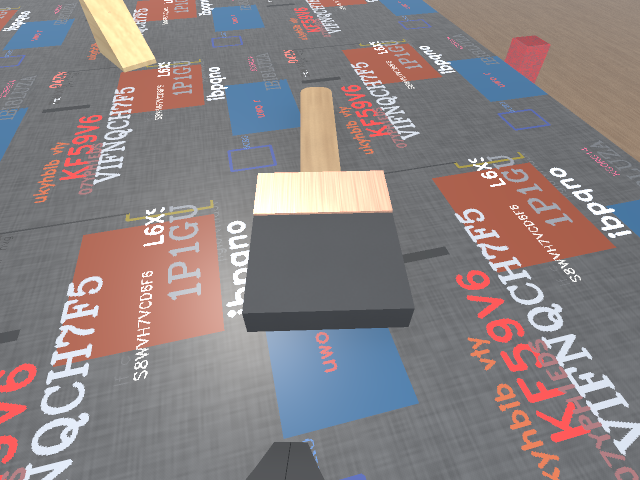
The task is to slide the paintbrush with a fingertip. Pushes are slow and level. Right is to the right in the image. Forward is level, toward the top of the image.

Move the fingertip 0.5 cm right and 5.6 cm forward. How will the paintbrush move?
It slides along with almost no turn.
